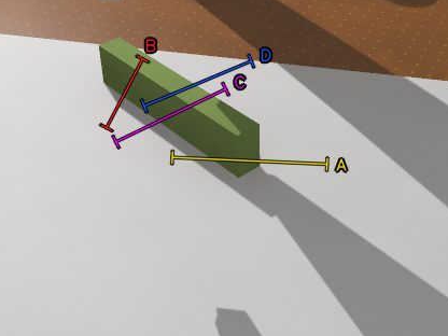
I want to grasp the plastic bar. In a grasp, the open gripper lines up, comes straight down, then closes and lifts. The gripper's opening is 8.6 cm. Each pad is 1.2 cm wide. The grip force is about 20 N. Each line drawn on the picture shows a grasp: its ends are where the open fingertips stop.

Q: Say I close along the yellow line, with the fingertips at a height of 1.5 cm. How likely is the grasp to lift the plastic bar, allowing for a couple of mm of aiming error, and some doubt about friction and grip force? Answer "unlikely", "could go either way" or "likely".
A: unlikely
